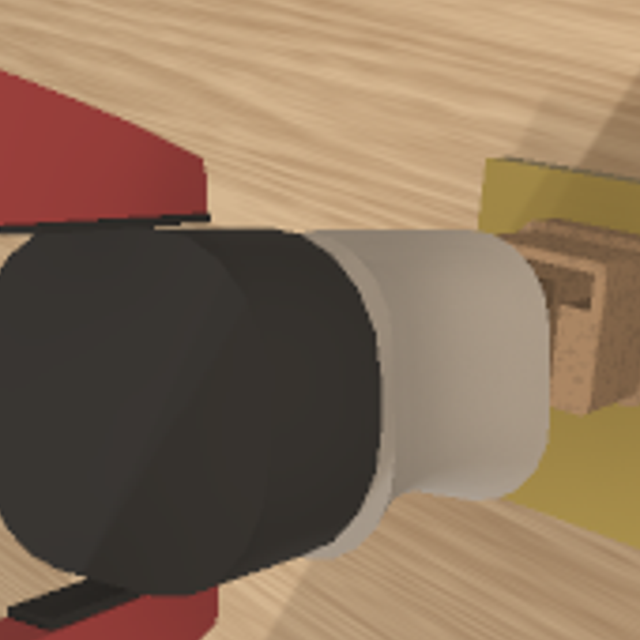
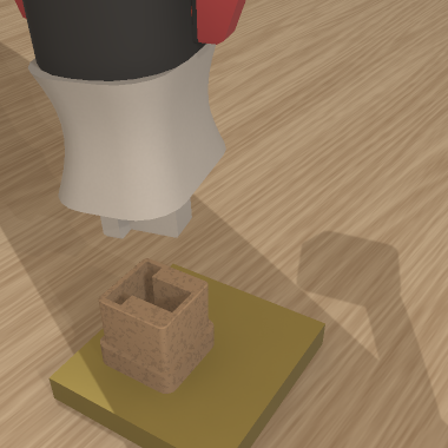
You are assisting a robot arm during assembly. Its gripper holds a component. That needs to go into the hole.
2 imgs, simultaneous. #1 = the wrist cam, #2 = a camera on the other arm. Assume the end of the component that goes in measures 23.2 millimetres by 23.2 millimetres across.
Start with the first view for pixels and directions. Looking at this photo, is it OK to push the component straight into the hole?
Not yet. Swing the component's tail end 2° toward the bottom of the picture, pivoting on its tip. Roll it 10° clockwise, as seen from its tail end. Move the component 1.1 mm toward the top of the picture and 2.3 mm further from the camera. Then guide it straight in.
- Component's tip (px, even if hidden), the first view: [461, 346]
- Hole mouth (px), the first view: [528, 323]
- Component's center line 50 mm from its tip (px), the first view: [259, 379]
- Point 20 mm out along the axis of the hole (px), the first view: [471, 337]
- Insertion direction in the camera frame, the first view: [0.60, -0.01, 0.80]
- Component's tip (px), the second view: [152, 223]
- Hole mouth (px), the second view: [153, 290]
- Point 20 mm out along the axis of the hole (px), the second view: [149, 244]
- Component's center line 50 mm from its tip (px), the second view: [133, 70]
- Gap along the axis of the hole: 27.0 mm
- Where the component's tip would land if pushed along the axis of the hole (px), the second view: [158, 286]
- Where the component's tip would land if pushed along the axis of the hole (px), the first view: [540, 327]
